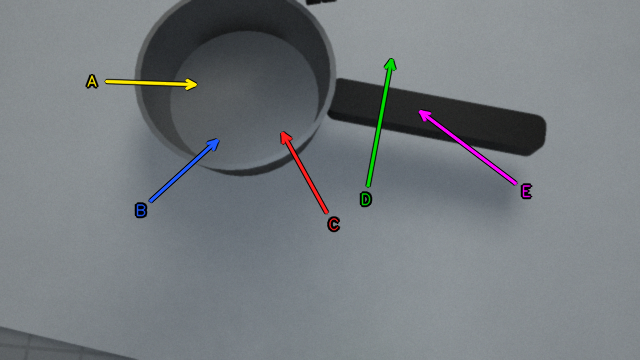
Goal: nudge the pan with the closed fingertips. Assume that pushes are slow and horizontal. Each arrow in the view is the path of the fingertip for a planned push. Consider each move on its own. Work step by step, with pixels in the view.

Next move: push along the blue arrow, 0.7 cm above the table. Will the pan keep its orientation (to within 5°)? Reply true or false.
Center of mass: (259, 93)
Path: (150, 200) to (216, 140)
Looking along the push, its line passes 0.1 cm right of the center of mass.
That leaves almost no lever to turn it.
Answer: true

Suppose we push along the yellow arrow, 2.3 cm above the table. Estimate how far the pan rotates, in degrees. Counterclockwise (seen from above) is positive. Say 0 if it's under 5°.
Center of mass: (259, 93)
Path: (106, 81) to (194, 84)
Looking along the push, its line passes 0.2 cm left of the center of mass.
That leaves almost no lever to turn it.
Answer: 0
